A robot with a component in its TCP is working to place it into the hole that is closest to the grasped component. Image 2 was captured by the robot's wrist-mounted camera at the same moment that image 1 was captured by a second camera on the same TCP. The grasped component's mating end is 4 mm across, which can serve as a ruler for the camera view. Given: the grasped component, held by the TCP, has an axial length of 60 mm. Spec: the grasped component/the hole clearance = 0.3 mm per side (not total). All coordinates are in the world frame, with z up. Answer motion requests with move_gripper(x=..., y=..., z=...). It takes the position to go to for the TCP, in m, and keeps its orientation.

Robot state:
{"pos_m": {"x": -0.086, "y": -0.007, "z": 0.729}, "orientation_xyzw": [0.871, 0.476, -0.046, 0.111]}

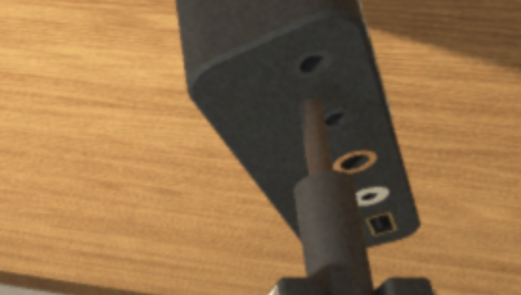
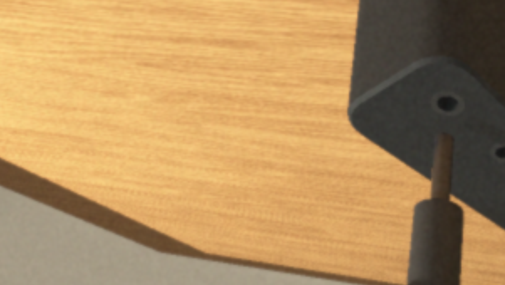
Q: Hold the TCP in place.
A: move_gripper(x=-0.086, y=-0.007, z=0.729)
